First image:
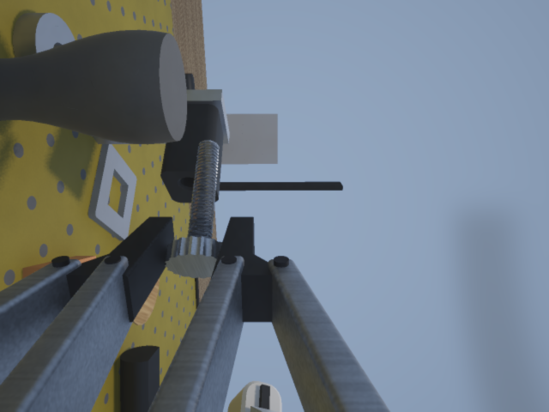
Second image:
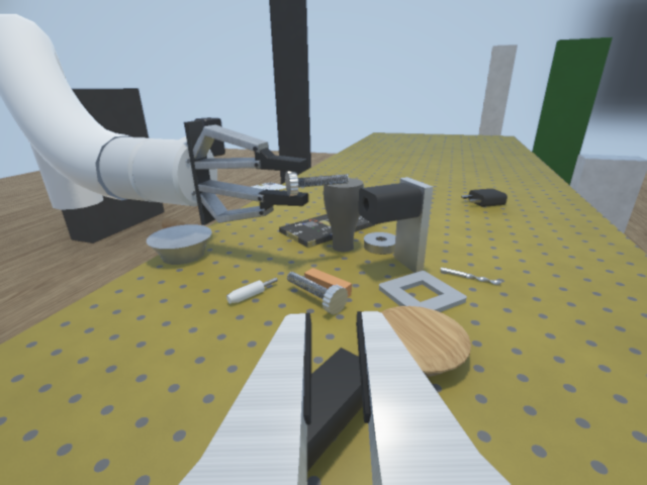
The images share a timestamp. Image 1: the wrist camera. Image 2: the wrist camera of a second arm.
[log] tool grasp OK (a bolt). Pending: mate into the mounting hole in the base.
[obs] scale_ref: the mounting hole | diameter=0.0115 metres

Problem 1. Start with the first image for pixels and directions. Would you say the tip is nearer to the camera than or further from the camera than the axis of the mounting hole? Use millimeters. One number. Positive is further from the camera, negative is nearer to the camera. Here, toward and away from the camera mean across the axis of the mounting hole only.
-39.2

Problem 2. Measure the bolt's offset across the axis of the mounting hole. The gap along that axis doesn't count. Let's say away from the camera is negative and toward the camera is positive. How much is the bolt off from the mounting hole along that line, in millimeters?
+39.2 mm

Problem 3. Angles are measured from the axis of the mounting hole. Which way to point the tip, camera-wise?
Toward the camera.

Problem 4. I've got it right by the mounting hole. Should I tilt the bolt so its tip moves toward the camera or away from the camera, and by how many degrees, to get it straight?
Tip toward the camera, 4°

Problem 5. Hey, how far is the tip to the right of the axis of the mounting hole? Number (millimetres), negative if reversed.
7.0

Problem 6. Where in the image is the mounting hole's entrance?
(190, 184)

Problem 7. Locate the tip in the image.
(208, 146)

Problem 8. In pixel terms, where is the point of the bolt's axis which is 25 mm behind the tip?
(204, 190)

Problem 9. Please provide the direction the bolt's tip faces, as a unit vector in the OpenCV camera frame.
[-0.02, -0.85, 0.53]

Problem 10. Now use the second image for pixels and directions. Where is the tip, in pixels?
(346, 178)

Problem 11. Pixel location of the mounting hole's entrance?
(365, 204)

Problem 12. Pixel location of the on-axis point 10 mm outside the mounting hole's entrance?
(355, 205)

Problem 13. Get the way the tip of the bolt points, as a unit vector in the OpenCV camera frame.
[0.95, -0.13, 0.29]

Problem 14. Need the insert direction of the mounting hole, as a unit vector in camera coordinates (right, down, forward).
[0.93, -0.17, 0.34]

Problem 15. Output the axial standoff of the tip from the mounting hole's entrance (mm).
1.8

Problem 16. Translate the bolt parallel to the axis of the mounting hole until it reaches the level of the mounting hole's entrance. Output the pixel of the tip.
(348, 178)

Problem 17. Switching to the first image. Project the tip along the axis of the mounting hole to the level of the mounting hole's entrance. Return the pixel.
(209, 143)

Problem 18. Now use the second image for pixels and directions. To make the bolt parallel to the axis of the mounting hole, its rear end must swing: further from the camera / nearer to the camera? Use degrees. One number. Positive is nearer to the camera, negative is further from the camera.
3

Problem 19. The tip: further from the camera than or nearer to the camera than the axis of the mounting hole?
further
